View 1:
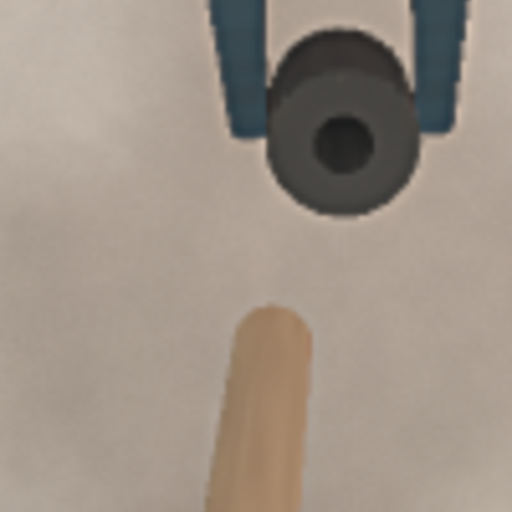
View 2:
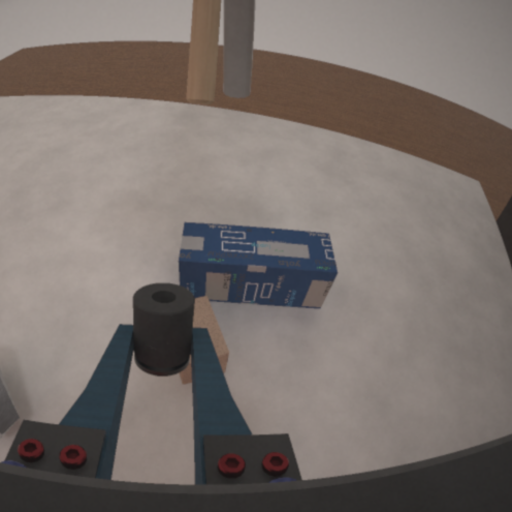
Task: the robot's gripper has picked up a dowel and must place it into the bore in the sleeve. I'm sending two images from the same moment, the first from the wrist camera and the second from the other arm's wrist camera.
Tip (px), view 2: [199, 103]
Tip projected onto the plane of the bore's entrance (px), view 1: [282, 162]
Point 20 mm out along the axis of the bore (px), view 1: [347, 198]
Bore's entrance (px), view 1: [343, 144]
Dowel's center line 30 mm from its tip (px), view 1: [253, 504]
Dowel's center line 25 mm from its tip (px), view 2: [206, 7]
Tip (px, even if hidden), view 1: [273, 337]
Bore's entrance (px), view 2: [164, 296]
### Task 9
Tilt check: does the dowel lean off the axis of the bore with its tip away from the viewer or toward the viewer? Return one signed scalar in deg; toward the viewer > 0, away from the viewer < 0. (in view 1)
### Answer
1
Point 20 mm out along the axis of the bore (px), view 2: [166, 229]
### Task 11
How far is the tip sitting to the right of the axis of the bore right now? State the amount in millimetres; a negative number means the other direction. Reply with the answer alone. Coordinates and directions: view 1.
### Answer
-7.0
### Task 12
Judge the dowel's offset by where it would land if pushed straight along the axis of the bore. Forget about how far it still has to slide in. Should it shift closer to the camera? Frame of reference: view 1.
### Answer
Yes
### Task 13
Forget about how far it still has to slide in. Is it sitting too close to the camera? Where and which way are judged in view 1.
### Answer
No
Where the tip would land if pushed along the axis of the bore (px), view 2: [188, 294]
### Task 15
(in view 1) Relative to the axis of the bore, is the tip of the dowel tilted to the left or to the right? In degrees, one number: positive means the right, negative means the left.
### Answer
2
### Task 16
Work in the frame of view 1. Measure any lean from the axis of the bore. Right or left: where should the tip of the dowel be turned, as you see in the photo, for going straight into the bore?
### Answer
left
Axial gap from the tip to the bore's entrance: 52.5 mm
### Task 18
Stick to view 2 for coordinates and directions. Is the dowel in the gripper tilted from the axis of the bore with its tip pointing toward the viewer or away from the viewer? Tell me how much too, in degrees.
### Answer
Toward, 1 degree
